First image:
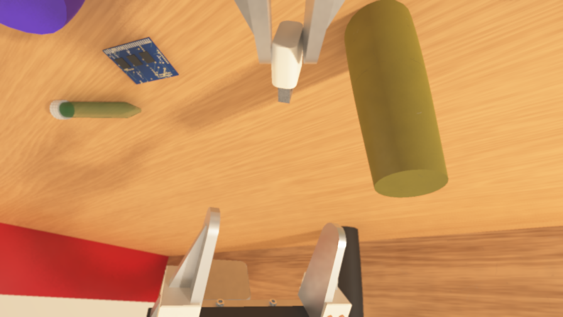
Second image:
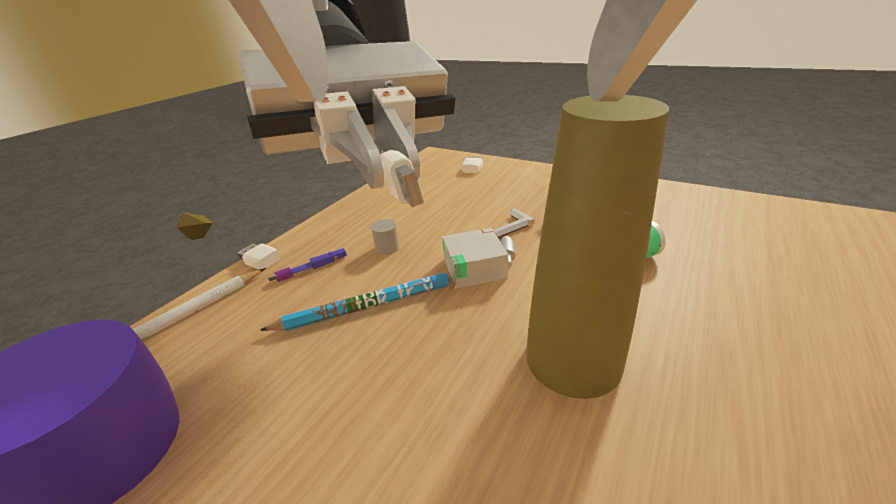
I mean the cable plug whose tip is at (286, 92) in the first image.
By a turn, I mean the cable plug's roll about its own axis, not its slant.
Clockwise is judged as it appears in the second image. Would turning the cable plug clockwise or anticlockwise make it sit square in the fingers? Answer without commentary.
Clockwise
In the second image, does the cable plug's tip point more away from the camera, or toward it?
Toward
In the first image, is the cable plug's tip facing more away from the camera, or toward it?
Away
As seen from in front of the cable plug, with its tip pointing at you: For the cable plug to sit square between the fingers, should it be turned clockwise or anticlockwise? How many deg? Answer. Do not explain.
12° clockwise
